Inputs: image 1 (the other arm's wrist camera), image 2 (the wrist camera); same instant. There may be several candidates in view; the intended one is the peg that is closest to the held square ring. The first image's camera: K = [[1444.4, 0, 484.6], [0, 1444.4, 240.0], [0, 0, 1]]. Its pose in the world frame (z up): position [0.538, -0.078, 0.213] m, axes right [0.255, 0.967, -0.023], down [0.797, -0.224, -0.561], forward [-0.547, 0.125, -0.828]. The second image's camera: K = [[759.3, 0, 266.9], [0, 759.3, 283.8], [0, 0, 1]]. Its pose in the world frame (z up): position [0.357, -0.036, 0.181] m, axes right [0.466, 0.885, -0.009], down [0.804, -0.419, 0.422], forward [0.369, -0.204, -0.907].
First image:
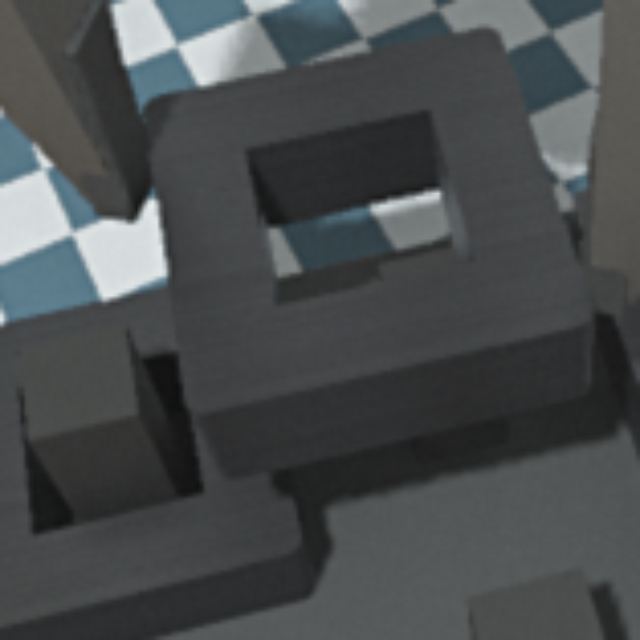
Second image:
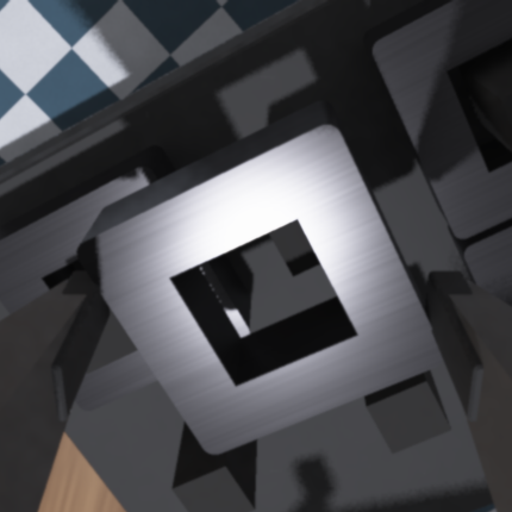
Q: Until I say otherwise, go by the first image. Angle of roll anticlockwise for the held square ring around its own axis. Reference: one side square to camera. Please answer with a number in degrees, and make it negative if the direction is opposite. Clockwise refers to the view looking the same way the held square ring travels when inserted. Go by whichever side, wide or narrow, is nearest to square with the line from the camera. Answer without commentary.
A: 2.2

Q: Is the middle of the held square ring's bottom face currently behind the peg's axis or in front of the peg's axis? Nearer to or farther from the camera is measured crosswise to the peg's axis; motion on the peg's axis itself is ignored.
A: in front

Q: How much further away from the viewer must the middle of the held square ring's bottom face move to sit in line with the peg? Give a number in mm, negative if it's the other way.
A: 0.9

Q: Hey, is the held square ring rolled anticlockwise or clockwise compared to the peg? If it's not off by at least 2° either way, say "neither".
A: neither

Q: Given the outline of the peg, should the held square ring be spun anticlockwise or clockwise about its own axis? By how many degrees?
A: 0.9° anticlockwise

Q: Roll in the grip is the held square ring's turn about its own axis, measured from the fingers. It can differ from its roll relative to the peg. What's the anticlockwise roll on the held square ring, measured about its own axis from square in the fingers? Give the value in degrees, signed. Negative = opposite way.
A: 26.8
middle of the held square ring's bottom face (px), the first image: (371, 281)
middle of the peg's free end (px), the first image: (440, 294)
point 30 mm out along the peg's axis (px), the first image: (430, 183)
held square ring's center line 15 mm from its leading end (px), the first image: (360, 226)
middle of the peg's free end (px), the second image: (309, 232)
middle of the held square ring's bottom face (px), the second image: (267, 264)
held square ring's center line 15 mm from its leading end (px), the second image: (265, 293)
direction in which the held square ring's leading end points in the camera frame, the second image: [0.02, -0.43, 0.90]
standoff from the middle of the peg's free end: 7.8 mm
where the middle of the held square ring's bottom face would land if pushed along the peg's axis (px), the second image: (267, 250)
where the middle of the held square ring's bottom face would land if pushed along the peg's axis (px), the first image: (375, 308)

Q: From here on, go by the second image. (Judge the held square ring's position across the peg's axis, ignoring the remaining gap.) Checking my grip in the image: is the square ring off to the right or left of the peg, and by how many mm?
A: Left, 9.7 mm

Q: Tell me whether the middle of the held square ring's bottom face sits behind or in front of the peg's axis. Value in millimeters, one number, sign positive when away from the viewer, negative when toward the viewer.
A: 4.1

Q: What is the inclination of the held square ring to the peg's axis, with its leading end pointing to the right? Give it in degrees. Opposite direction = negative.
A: 0.8
